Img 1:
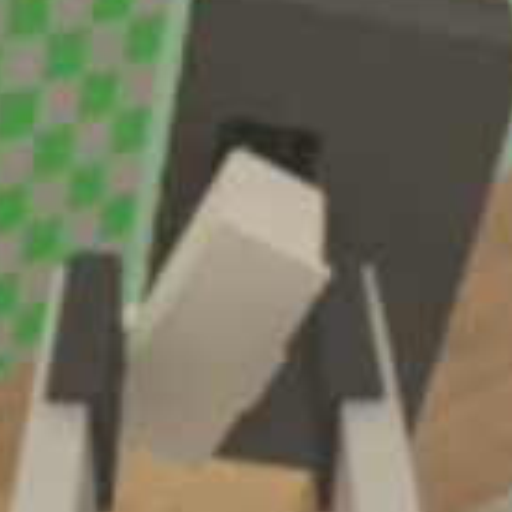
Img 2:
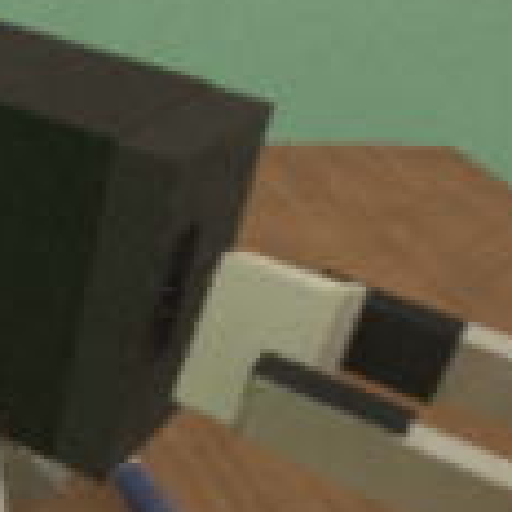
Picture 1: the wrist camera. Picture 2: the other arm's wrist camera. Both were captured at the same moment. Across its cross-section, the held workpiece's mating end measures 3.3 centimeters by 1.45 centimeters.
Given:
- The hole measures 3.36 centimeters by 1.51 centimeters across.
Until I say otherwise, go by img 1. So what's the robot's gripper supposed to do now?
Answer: Tilt the held workpiece's tail end 4° right and 4° away from the camera, pivoting on its leading end. Roll it 18° counterclockwise, as seen from its tail end. Shift the held workpiece 3.6 mm right. Then slide it straight in.
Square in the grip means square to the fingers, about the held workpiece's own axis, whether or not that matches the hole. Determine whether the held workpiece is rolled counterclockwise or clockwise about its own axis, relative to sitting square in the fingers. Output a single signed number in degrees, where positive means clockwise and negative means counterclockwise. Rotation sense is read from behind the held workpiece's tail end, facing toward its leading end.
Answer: 28
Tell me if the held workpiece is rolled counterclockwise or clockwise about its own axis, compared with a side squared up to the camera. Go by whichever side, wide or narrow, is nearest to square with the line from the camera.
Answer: clockwise
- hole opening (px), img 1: [250, 224]
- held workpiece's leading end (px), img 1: [225, 263]
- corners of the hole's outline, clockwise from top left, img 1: [220, 115], [322, 132], [277, 324], [183, 309]
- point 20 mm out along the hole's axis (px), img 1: [250, 295]
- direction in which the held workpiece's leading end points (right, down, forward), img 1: [0.12, -0.43, 0.89]
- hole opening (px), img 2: [170, 297]
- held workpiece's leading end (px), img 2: [210, 325]
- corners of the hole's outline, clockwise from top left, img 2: [172, 240], [203, 217], [169, 348], [139, 374]
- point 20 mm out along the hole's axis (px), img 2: [257, 332]
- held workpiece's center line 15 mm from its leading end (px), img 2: [276, 351]
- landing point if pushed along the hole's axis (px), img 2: [162, 306]
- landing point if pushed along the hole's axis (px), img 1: [227, 225]
